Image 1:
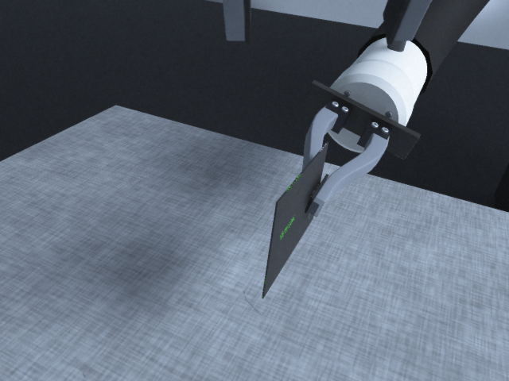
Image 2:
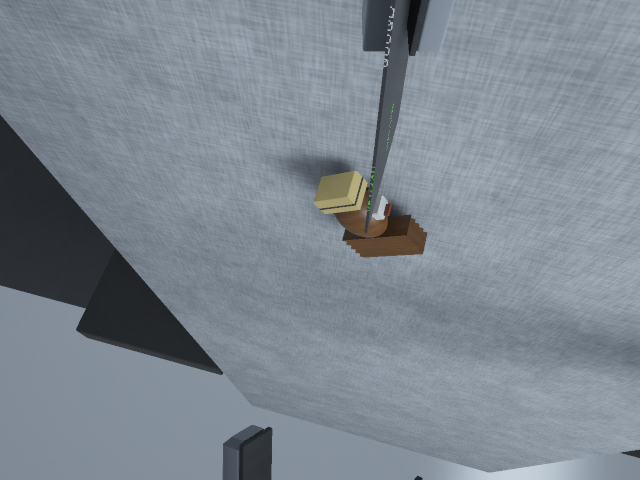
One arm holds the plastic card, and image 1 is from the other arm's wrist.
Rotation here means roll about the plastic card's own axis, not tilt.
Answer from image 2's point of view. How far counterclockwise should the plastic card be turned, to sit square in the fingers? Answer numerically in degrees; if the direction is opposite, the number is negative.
15
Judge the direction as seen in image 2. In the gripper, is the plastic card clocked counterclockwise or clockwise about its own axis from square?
Clockwise
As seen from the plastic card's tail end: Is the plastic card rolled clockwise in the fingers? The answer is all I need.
Yes
